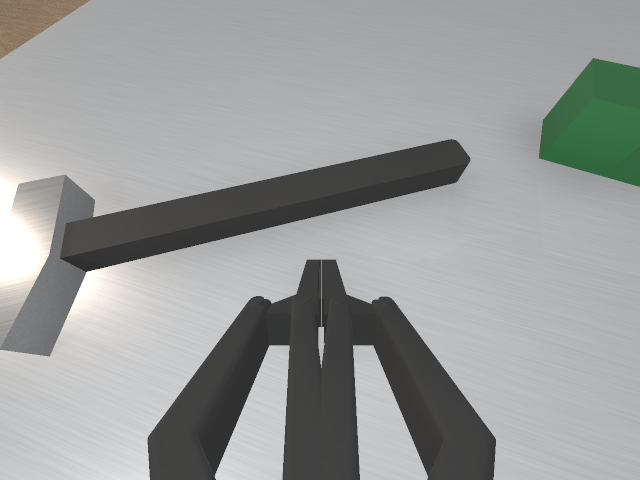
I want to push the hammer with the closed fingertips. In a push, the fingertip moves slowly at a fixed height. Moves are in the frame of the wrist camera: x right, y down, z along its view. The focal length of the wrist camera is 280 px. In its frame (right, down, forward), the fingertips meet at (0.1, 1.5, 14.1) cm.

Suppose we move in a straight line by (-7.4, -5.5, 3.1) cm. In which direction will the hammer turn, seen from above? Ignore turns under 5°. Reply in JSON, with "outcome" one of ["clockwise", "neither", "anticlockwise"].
{"outcome": "anticlockwise"}

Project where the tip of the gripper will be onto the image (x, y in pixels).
(200, 174)

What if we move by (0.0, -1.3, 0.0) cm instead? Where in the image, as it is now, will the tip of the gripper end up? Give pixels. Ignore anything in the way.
(321, 243)

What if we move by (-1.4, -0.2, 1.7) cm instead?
(295, 263)

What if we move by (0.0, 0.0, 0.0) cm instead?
(321, 270)
